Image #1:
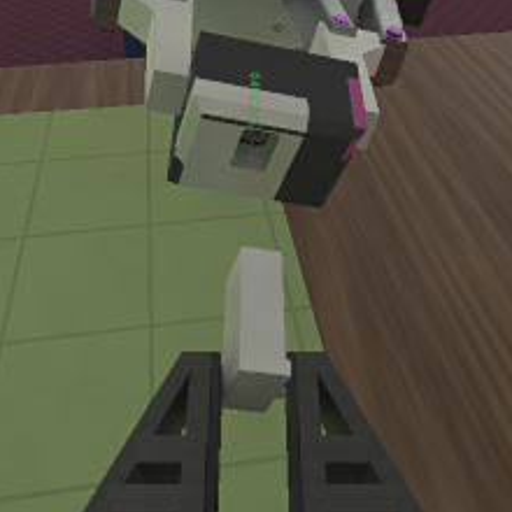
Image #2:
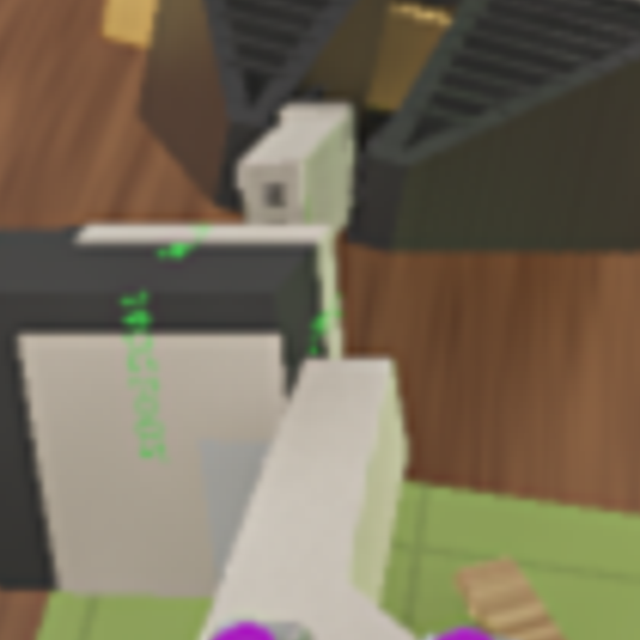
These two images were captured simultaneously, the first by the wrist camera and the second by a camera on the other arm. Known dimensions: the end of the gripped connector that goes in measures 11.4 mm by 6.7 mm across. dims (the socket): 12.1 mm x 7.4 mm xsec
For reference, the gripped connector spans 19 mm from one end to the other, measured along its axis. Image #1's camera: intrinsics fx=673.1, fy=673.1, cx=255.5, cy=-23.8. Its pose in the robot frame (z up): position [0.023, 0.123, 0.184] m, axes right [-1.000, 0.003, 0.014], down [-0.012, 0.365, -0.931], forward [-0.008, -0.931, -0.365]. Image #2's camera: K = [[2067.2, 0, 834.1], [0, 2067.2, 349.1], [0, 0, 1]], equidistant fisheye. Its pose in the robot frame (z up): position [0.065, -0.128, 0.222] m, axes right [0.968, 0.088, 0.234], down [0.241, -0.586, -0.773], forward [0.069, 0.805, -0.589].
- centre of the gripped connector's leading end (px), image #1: x=253, y=266
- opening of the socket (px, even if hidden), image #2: x=192, y=325
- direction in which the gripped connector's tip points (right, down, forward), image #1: [0.00, -0.60, 0.80]
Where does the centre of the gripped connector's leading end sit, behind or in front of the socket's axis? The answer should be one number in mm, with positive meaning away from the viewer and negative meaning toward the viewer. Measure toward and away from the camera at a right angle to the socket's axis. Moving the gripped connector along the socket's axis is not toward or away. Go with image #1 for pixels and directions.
-2.7
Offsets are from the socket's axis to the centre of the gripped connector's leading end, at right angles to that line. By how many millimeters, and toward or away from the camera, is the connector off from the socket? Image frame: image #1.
2.7 mm toward the camera.
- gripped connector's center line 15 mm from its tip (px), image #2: x=313, y=173
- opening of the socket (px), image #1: x=254, y=150
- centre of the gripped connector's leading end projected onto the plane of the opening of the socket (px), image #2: x=198, y=299
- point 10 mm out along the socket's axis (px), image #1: x=254, y=195
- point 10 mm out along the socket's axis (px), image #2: x=224, y=289
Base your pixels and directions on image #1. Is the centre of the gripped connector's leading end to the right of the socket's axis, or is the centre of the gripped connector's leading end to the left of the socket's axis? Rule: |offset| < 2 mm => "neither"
neither
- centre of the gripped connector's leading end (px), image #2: x=275, y=214
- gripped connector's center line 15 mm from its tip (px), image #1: x=252, y=364
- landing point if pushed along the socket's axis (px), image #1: x=253, y=141
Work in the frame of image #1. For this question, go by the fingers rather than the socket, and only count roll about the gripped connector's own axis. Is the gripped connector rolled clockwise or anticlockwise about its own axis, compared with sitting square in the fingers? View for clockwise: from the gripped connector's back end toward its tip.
clockwise
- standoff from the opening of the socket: 25.4 mm
